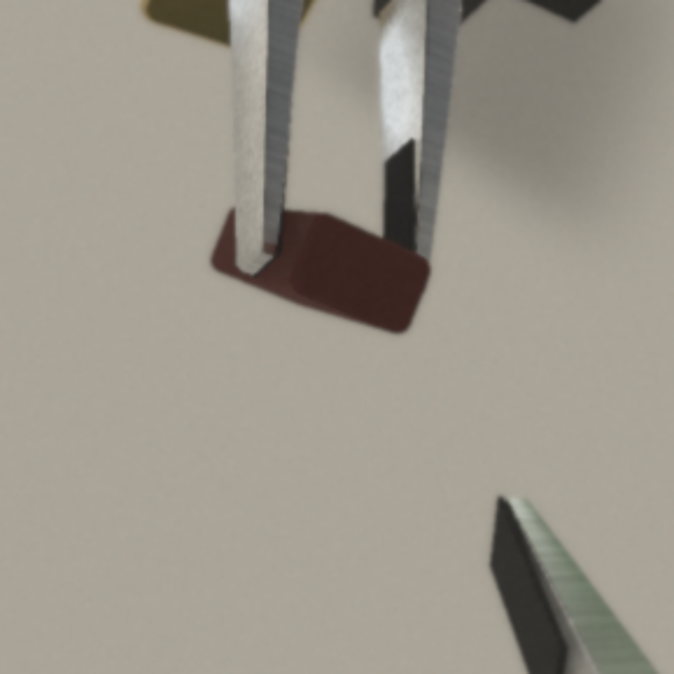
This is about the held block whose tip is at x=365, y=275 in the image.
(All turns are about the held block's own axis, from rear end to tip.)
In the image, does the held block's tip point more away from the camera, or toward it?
toward
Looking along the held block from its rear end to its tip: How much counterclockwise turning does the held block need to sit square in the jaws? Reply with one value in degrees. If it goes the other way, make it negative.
-7
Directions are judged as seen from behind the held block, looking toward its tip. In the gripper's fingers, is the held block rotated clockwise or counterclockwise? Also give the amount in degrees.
counterclockwise, 7°
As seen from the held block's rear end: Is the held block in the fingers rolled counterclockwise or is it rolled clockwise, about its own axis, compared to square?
counterclockwise
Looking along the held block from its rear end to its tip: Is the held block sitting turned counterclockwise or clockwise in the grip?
counterclockwise
